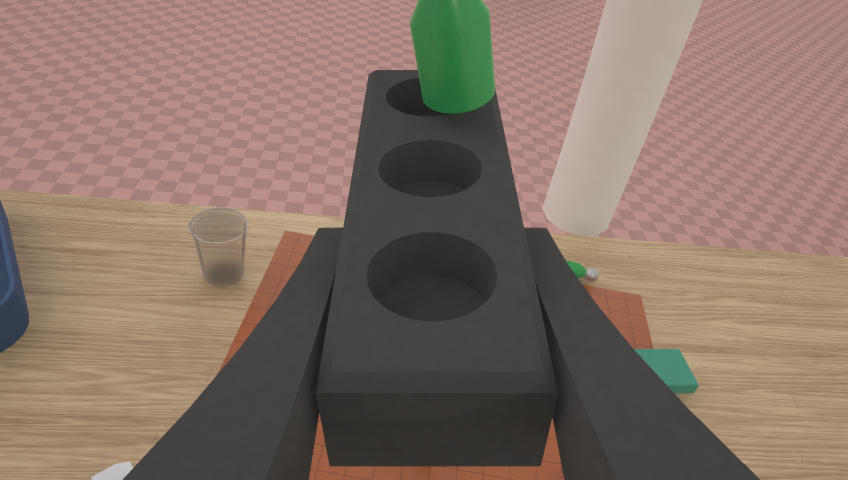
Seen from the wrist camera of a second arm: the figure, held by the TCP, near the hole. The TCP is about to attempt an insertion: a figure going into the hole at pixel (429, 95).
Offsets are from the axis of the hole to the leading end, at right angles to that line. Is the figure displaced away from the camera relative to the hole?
No

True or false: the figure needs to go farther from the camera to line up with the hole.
True

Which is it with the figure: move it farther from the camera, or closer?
Move it farther from the camera, 6.7 mm.

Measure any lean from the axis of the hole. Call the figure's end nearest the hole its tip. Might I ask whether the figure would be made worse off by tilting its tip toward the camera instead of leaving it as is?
No

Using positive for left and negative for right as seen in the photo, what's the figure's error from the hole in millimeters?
-5.3 mm

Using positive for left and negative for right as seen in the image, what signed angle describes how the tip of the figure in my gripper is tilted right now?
-8.3°

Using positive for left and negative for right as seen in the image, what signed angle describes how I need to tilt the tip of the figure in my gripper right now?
8.3°

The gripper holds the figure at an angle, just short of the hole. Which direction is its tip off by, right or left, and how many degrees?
Right, 8.3 degrees
